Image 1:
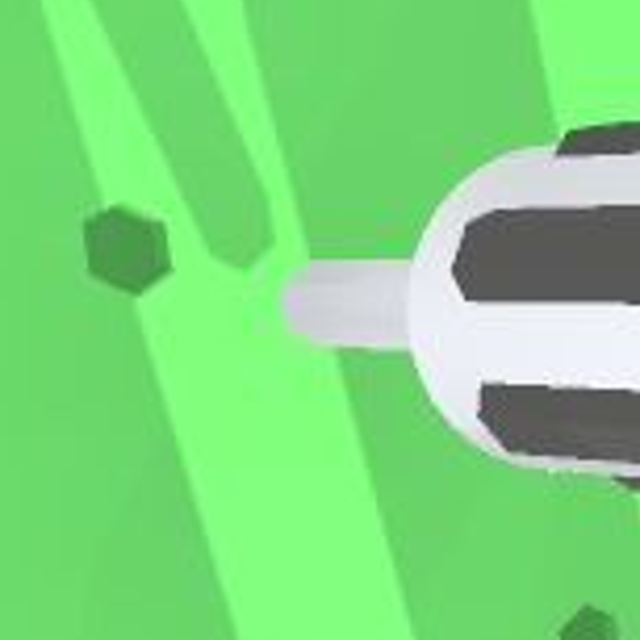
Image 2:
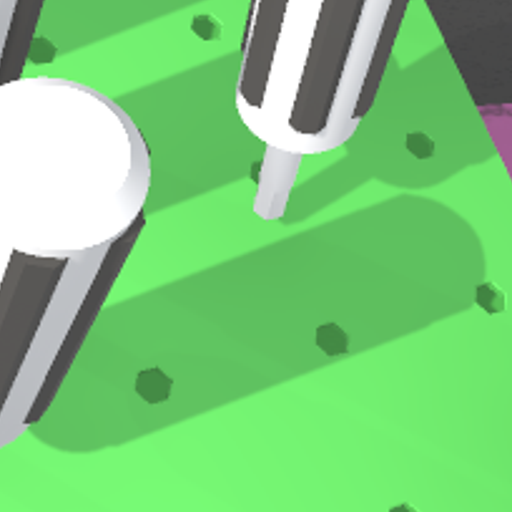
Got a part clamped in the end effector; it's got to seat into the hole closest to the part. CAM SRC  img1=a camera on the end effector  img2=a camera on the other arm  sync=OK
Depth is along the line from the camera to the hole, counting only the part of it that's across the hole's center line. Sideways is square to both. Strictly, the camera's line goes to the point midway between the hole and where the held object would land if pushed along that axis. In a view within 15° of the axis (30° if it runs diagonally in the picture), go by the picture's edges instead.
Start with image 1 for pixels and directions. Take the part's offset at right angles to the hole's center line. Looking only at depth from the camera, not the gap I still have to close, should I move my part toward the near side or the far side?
Toward the near side.
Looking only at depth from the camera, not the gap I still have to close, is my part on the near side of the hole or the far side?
It's on the far side.
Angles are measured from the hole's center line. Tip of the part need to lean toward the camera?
Yes
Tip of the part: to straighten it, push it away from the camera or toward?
Toward
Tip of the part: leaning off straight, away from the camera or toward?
Away
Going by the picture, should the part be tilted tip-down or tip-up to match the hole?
tip-down
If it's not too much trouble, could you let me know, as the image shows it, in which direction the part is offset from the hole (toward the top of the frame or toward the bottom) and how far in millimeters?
Toward the bottom of the frame, 7 mm
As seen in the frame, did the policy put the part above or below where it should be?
Below
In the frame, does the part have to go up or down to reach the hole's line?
It has to go up in the frame.
